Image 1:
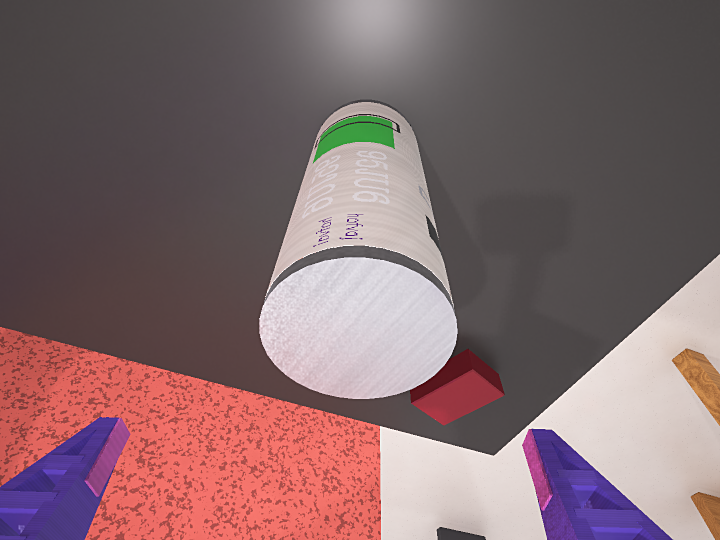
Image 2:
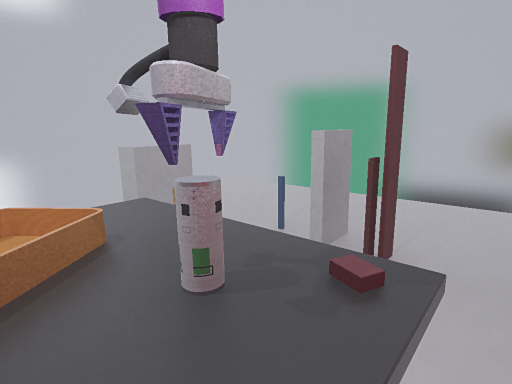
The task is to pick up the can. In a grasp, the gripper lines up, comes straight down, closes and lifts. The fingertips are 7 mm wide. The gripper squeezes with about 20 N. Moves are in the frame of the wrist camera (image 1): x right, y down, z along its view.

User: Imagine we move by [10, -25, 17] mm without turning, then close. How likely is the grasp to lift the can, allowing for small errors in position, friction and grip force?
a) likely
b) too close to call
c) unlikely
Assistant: a

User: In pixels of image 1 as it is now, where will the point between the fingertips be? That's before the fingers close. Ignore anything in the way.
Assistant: [363, 318]

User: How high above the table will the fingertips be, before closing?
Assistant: 128 mm

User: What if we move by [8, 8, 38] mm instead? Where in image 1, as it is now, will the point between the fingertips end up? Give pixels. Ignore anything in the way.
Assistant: [357, 411]

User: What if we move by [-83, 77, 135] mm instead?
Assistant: [195, 478]

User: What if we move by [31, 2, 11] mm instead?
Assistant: [443, 423]

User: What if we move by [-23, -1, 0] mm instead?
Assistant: [229, 426]

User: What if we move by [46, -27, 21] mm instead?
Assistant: [489, 310]

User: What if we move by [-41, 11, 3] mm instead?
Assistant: [157, 471]

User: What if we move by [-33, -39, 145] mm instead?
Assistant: [287, 268]
